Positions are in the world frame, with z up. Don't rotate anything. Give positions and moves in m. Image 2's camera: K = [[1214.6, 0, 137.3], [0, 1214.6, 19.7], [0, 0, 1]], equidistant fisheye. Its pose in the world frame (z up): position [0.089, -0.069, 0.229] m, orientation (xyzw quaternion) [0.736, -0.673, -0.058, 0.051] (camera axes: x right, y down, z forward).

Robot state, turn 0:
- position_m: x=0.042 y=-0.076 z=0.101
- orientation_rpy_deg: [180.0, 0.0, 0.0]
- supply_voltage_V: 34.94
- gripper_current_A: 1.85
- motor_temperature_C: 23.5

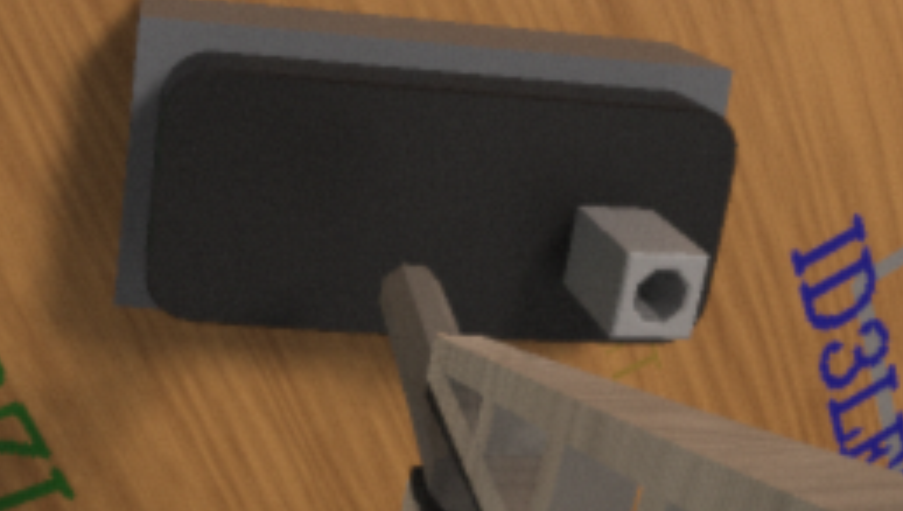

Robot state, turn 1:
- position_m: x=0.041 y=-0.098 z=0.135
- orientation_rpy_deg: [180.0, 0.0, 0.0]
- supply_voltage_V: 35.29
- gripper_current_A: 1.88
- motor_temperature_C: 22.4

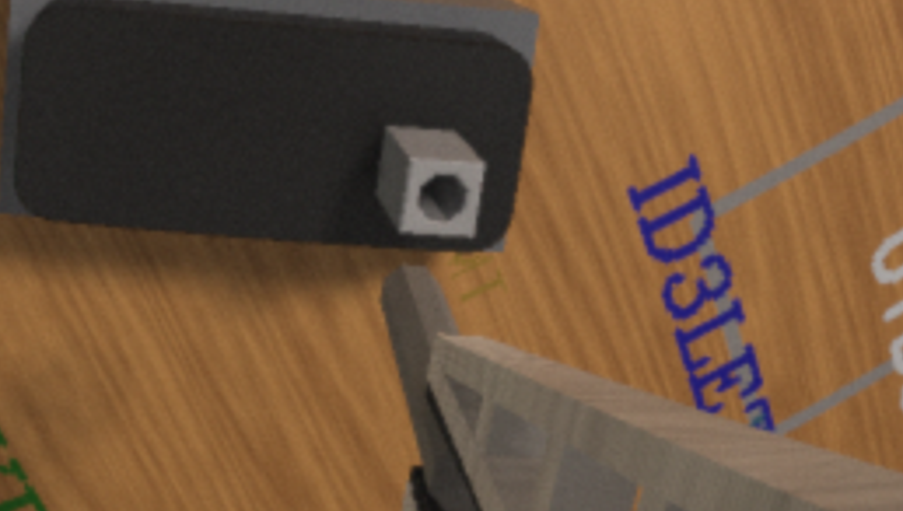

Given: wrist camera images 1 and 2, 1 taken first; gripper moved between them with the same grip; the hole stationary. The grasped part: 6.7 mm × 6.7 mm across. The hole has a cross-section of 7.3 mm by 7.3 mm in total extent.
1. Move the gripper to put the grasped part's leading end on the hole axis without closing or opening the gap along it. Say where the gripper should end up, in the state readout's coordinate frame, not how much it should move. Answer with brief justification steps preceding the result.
Now at x=0.041 y=-0.098 z=0.135
Move by x=0.000 y=-0.013 z=0.000
x: 0.041 + 0.000 = 0.041
y: -0.098 - 0.013 = -0.111
z: 0.135 + 0.000 = 0.135
So: x=0.041 y=-0.111 z=0.135
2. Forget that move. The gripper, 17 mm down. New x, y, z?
x=0.041 y=-0.098 z=0.118
